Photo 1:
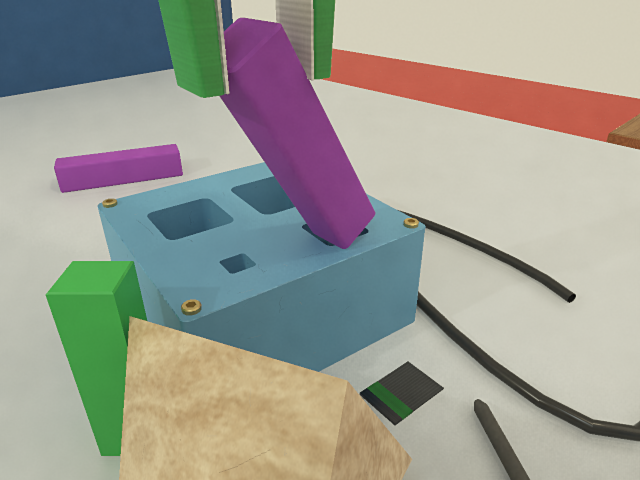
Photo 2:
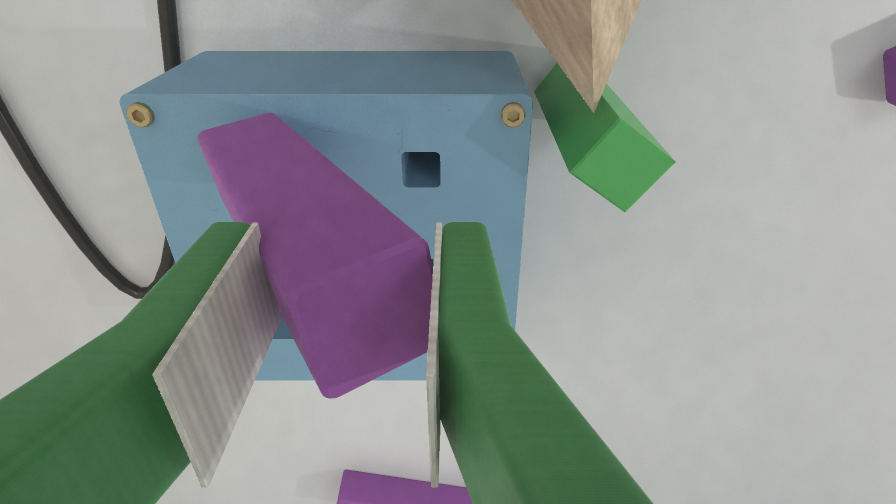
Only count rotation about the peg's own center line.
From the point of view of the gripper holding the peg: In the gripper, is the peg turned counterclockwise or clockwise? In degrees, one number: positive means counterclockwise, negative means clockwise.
9
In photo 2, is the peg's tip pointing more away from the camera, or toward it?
away
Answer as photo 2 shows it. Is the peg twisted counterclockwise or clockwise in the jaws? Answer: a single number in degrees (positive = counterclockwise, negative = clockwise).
9
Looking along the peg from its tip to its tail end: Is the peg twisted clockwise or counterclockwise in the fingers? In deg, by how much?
9° clockwise
